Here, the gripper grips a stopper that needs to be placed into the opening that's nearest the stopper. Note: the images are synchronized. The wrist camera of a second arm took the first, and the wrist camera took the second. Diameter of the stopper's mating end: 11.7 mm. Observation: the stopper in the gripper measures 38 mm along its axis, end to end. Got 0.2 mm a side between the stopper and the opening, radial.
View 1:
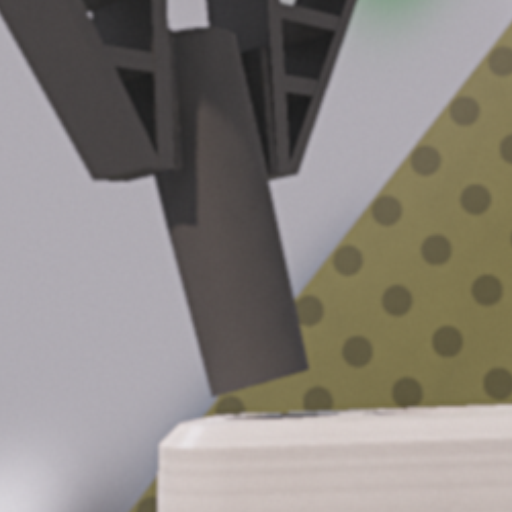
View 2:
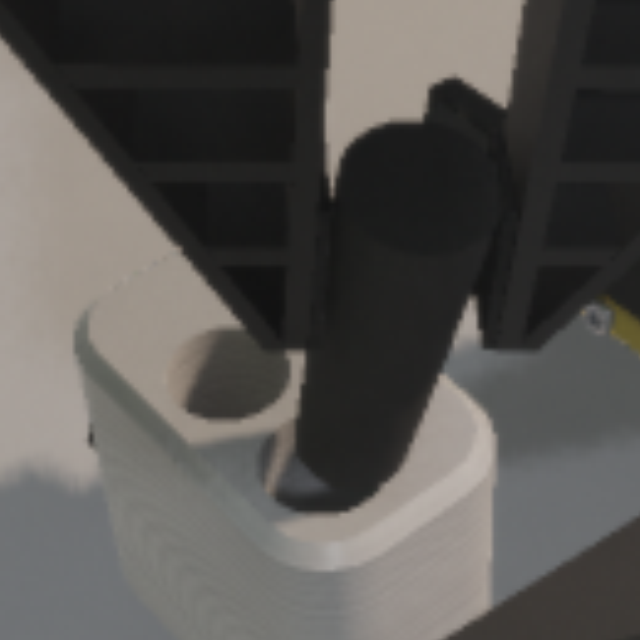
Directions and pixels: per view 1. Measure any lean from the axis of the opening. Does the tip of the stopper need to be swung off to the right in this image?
No.
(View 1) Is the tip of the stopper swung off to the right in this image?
Yes.
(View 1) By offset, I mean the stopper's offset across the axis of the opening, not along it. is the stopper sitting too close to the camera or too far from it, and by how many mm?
too close to the camera, 1.6 mm
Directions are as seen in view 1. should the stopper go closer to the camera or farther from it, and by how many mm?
farther from the camera, 1.6 mm
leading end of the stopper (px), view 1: (261, 383)
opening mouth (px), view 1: (282, 416)
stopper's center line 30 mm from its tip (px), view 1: (196, 112)
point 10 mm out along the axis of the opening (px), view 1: (282, 319)
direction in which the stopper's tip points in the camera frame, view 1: [0.27, 0.94, -0.20]
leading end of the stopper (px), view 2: (351, 439)
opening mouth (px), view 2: (323, 462)
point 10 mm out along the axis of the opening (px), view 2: (317, 390)
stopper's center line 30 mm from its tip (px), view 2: (404, 245)
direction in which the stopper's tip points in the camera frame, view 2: [-0.09, 0.54, 0.84]
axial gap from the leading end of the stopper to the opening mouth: 3.5 mm
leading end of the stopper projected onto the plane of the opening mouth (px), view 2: (352, 463)
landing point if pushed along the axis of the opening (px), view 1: (261, 418)
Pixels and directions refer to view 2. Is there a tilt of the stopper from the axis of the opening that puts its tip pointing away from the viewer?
yes
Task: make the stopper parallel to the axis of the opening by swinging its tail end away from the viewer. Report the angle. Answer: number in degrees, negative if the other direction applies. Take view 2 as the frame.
+10
